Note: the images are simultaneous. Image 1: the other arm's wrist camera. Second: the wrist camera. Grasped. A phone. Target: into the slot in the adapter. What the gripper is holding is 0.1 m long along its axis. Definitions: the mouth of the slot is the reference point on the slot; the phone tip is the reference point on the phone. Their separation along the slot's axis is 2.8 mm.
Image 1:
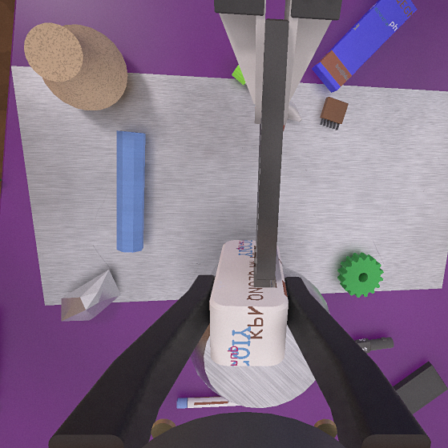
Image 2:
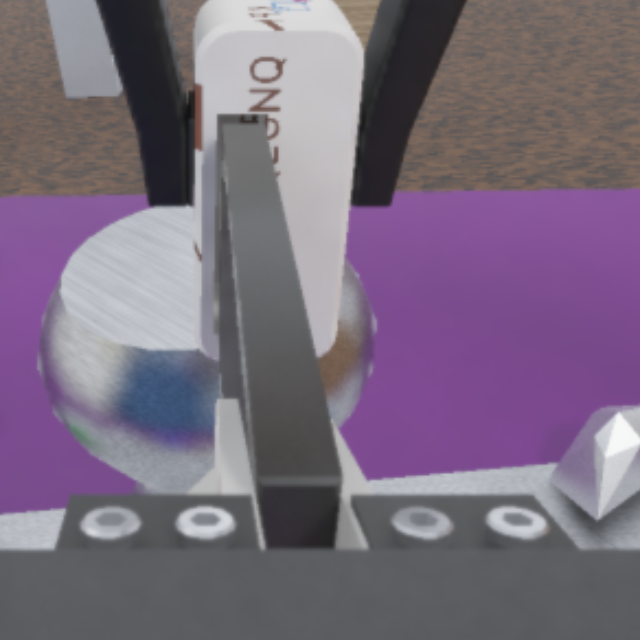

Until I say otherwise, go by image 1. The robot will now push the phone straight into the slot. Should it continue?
Yes. It's lined up and straight, so slide it straight in.

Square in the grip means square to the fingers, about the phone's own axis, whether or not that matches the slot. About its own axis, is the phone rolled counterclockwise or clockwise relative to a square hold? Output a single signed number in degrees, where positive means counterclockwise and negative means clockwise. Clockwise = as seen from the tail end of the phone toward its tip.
0

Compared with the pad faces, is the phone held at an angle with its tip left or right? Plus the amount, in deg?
0 degrees
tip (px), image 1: [264, 258]
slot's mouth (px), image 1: [263, 263]
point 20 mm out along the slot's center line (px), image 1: [265, 225]
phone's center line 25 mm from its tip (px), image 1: [266, 210]
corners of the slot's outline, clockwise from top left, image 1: [253, 244], [271, 245], [276, 287], [253, 287]
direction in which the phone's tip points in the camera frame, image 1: [-0.04, 0.95, 0.32]
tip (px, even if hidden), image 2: [239, 237]
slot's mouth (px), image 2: [239, 231]
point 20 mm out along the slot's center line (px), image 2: [244, 278]
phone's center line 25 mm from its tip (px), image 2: [246, 299]
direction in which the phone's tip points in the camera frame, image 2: [0.00, -0.50, 0.86]
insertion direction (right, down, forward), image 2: [0.00, -0.50, 0.86]
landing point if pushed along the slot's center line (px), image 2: [239, 231]
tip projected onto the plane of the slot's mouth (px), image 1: [263, 263]

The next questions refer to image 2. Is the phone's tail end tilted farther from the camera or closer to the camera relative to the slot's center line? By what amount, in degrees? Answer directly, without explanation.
0 degrees

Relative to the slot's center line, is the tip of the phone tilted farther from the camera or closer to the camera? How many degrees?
0 degrees
